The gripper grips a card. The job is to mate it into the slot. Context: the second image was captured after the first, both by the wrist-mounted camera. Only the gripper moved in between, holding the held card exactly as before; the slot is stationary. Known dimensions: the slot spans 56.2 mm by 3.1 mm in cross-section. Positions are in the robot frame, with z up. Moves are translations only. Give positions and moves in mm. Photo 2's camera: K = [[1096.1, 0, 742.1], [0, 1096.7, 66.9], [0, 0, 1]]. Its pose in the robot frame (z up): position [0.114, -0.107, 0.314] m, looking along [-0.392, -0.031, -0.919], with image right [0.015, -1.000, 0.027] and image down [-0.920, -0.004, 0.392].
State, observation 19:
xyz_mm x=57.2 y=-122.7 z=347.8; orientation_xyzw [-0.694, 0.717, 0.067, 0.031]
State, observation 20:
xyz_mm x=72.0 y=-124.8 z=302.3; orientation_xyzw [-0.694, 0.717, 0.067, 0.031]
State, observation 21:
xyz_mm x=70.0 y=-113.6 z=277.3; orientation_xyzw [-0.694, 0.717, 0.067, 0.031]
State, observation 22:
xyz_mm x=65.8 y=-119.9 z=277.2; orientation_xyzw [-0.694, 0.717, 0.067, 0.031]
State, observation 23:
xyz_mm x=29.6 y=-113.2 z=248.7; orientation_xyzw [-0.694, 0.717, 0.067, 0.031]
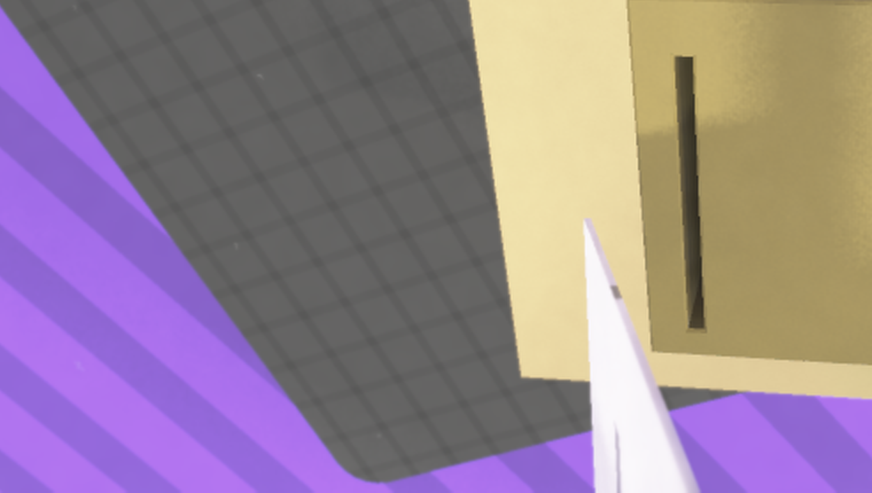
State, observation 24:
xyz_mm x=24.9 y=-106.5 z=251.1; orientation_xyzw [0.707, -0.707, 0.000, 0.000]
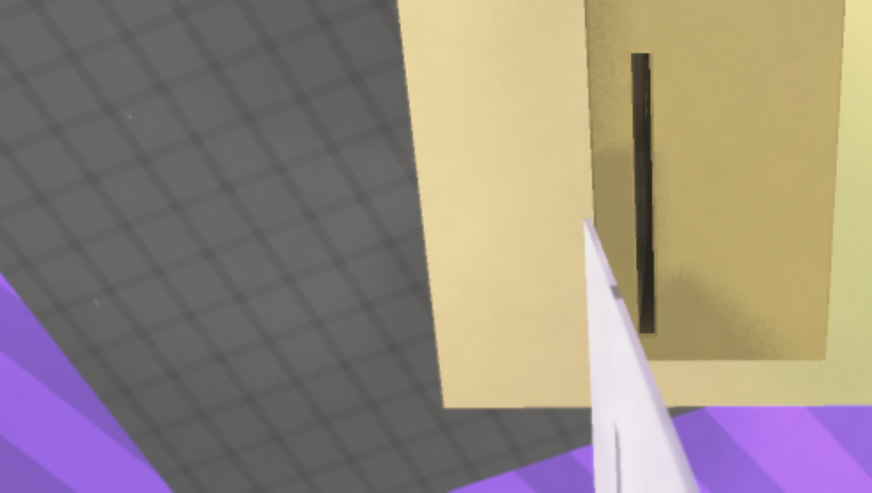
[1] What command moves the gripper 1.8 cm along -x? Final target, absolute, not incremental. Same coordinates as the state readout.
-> x=6.9 y=-106.5 z=251.1

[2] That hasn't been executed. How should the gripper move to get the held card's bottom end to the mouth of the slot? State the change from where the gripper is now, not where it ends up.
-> x=5.9 y=-4.3 z=-45.6
